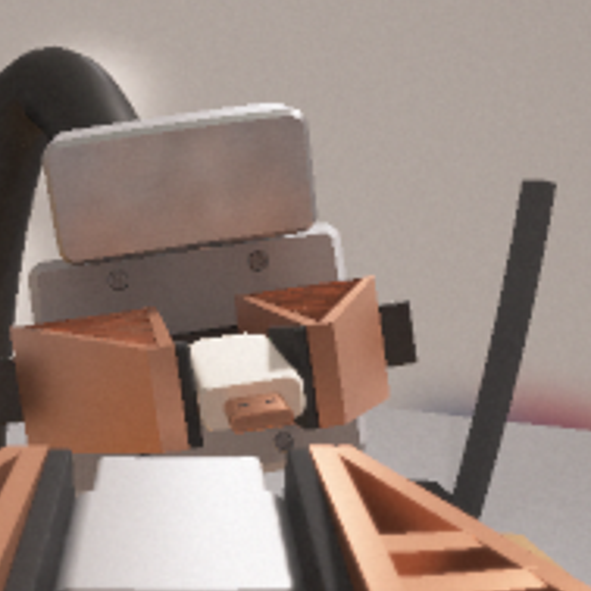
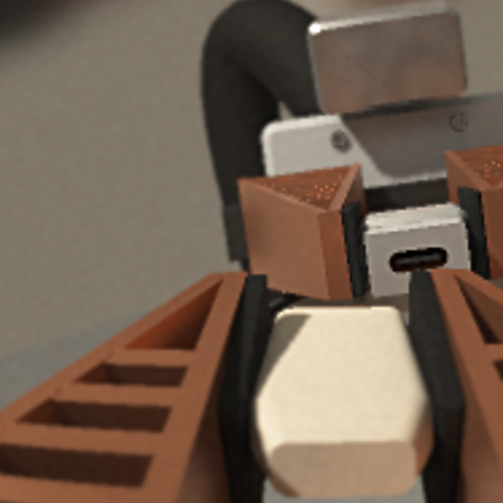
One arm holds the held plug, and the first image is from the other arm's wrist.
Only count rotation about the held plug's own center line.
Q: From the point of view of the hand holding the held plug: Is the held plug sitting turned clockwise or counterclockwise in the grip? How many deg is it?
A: 0 deg
